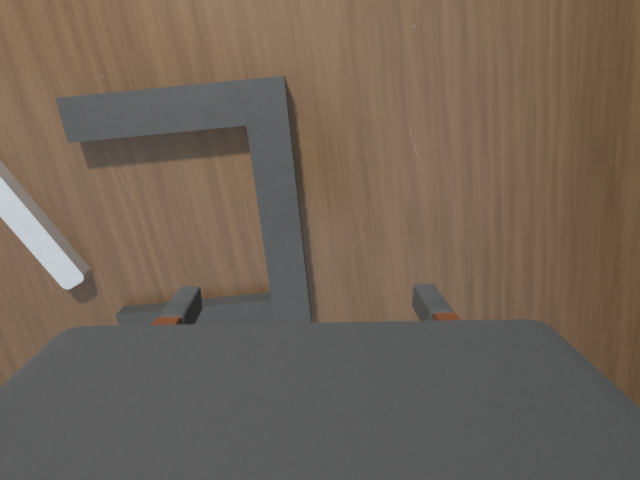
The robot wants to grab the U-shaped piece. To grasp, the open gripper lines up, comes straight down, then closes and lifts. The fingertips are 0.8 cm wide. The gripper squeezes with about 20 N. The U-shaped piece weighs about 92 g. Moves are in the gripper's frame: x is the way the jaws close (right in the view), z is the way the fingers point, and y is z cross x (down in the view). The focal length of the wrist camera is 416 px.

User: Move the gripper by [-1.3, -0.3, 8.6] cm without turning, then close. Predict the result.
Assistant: The fingers miss it, and close on air.

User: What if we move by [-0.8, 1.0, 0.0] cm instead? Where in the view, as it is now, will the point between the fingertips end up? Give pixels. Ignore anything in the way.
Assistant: [287, 319]

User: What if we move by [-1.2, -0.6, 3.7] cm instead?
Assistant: [281, 249]
